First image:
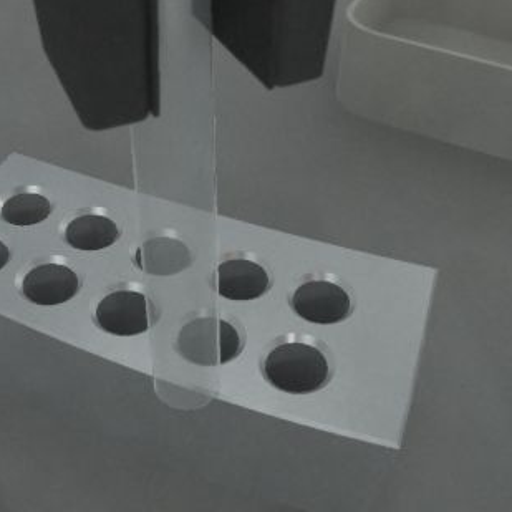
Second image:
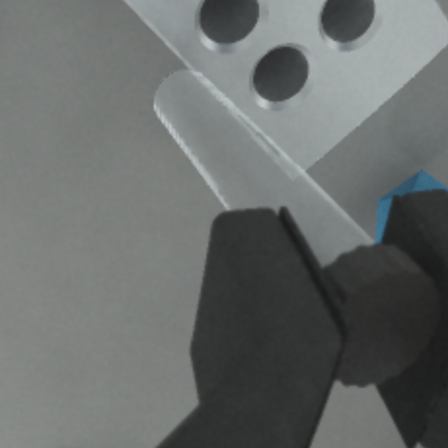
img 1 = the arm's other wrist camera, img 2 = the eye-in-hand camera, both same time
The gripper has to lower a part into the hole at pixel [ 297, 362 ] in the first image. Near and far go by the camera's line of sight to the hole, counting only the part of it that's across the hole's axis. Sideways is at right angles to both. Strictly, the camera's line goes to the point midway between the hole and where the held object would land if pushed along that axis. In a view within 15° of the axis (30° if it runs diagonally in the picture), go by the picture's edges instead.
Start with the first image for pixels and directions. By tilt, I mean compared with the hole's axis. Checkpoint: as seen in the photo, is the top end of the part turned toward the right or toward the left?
left
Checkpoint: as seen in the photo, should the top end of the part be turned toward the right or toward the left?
right
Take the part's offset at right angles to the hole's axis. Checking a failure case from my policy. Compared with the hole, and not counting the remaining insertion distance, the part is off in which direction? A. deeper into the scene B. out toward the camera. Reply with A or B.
B
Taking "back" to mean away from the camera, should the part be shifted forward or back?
back
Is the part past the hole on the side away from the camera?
No
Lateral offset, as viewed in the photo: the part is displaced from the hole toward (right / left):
Left
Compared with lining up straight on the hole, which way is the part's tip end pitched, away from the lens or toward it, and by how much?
Toward the lens, 8.9°
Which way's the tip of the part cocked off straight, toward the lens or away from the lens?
Toward
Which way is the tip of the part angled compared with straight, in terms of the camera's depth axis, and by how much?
Toward the camera, 8.9°
